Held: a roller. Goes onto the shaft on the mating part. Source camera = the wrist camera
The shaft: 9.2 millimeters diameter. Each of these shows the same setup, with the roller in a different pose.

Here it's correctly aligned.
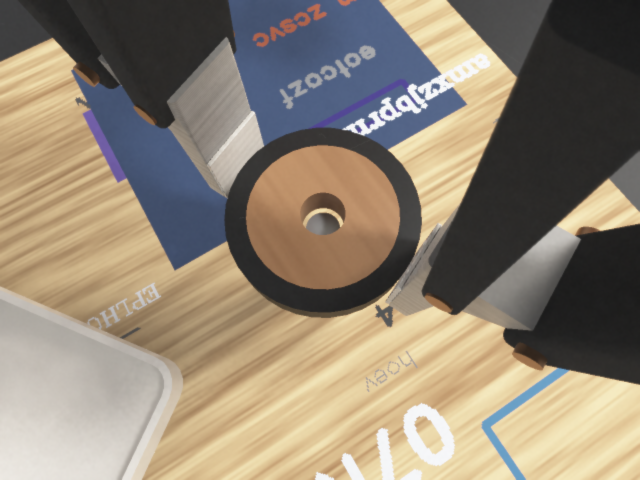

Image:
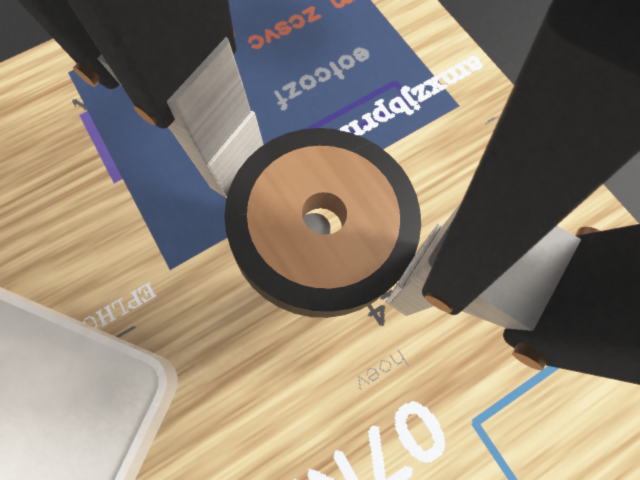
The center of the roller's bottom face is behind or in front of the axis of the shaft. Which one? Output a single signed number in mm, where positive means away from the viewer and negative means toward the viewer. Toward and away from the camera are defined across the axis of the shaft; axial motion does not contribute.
-1

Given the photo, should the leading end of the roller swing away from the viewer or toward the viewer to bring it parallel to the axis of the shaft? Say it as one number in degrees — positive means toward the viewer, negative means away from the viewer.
-1
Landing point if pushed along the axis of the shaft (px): [321, 230]
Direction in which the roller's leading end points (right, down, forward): [-0.08, 0.32, 0.94]

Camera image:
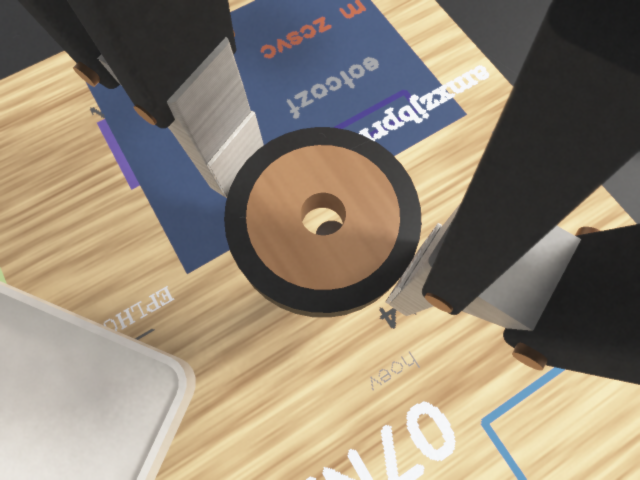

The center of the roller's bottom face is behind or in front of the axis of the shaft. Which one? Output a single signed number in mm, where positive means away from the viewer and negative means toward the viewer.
0

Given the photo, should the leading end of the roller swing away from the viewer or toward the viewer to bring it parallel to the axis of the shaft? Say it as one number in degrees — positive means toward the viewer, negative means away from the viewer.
1
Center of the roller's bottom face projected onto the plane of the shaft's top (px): [322, 236]
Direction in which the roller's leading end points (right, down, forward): [-0.01, 0.29, 0.96]

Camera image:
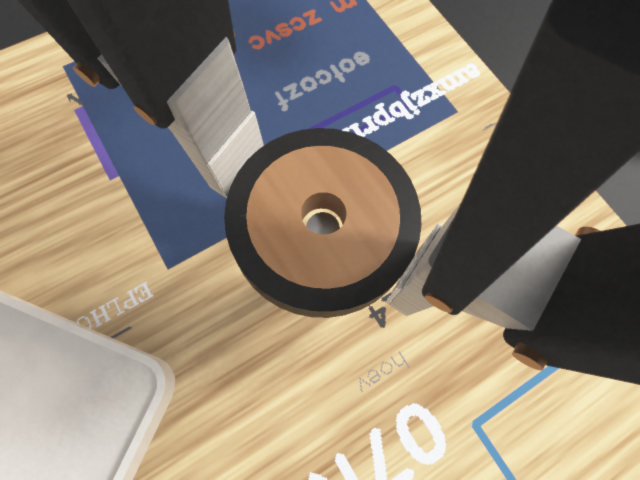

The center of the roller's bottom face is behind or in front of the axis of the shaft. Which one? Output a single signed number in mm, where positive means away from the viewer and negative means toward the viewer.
-1

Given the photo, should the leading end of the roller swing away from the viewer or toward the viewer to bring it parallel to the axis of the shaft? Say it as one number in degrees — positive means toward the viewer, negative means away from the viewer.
0
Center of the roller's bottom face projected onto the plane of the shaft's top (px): [321, 230]
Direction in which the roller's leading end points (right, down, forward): [-0.04, 0.32, 0.95]

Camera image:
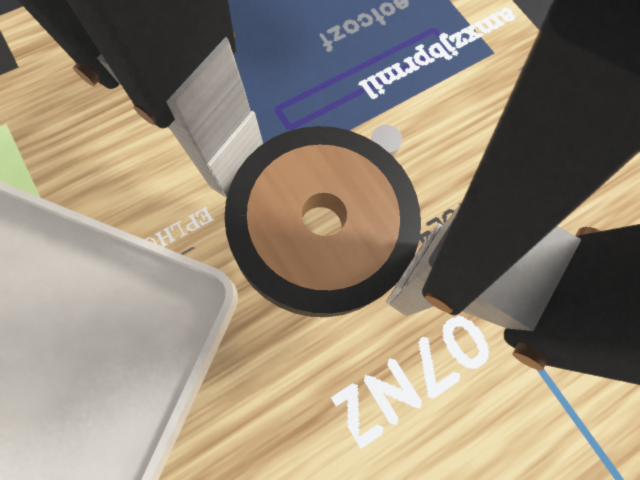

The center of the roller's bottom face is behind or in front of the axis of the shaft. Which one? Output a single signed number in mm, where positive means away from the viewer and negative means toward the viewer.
-33

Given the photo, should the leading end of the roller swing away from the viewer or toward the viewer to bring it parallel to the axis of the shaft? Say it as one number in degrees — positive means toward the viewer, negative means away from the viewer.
0
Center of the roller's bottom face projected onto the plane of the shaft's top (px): [320, 230]
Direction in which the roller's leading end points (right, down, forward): [-0.08, 0.27, 0.96]
